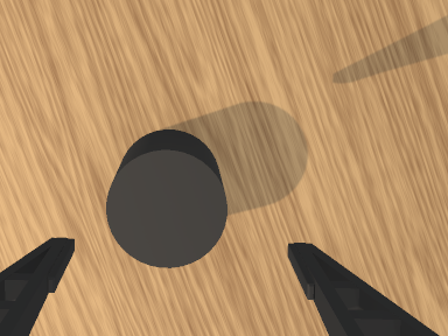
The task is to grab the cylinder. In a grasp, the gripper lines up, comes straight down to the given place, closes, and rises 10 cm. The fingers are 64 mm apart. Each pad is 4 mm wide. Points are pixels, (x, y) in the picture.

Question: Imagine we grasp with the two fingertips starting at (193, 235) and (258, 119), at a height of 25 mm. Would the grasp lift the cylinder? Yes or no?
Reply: No
